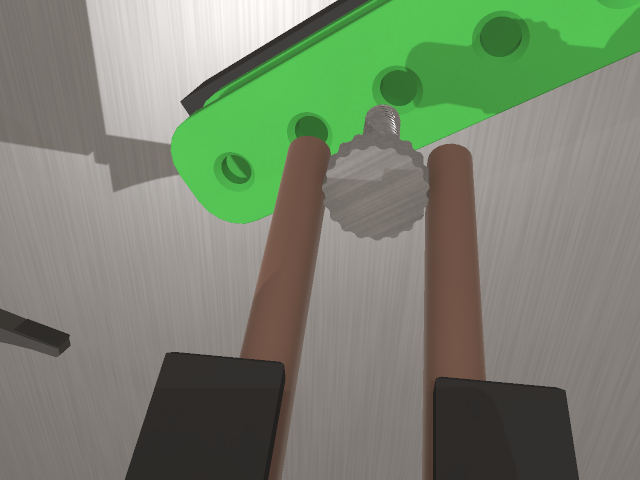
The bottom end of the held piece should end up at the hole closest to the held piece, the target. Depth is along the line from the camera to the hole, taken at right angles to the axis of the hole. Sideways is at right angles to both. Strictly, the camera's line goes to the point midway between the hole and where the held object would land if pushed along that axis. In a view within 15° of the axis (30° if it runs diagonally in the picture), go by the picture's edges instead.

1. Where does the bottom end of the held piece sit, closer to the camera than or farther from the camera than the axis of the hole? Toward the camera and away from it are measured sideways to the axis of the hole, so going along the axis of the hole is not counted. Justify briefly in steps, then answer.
Tip at (382, 120), hole at (397, 90)
Gap along the axis ≈ 15.7 mm
Pushed straight in, it lands at (392, 99)
Its miss has a component of 10.3 px farther from the camera
Scale that way ≈ 3.23 px/mm
Offset = 10.3 / 3.23 = 3.2 mm
So: farther
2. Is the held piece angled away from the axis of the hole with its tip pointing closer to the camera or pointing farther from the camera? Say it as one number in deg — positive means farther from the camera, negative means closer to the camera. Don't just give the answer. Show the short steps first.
Tip at (382, 120)
30 mm back along its center line: (377, 169)
If it were straight, that would be at (359, 168)
The difference has a component of 6.8 px closer to the camera
At about 3.68 px/mm, that's 6.8 / 3.68 = 1.8 mm
Its tail end leans asin(1.8 / 30) = 3° that way, so its tip points farther from the camera
So: 3
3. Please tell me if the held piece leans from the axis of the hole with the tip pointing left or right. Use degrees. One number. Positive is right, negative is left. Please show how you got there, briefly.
Tip at (382, 120)
30 mm back along its center line: (377, 169)
If it were straight, that would be at (359, 168)
The difference has a component of 16.8 px right
At about 4.17 px/mm, that's 16.8 / 4.17 = 4.0 mm
Its tail end leans asin(4.0 / 30) = 8° that way, so its tip points left
So: -8
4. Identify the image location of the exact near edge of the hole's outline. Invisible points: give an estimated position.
(405, 74)
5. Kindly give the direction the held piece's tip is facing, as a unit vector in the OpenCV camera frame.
[0.13, -0.53, 0.84]
